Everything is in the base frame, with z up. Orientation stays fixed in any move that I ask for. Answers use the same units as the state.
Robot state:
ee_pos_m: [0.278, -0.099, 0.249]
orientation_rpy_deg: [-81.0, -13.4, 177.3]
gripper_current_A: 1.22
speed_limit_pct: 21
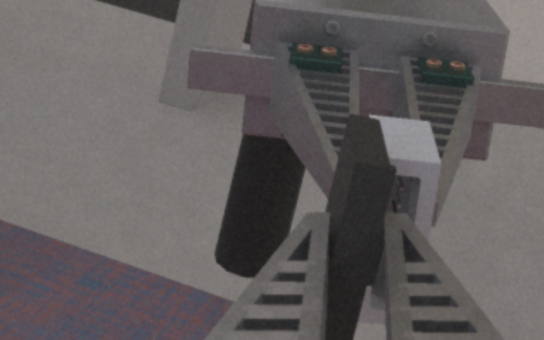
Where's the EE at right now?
[0.278, -0.099, 0.249]

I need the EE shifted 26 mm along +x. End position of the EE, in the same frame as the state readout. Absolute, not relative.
[0.304, -0.099, 0.249]
